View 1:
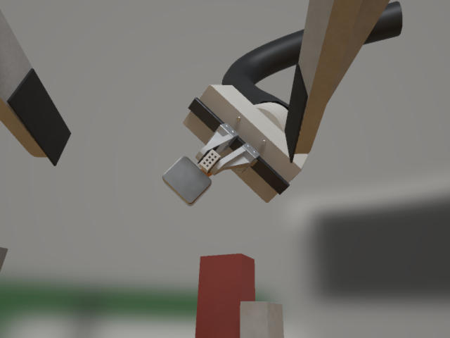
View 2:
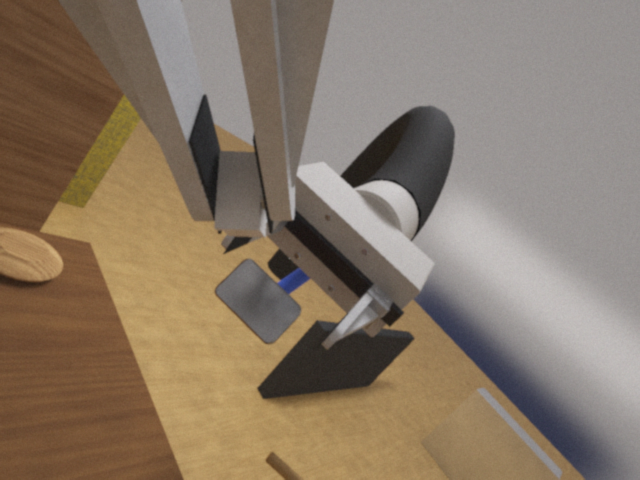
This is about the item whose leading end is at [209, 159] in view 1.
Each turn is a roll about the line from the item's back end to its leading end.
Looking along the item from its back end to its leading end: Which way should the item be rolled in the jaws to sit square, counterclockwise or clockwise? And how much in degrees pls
counterclockwise, 3°
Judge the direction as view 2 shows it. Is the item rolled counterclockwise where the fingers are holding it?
no
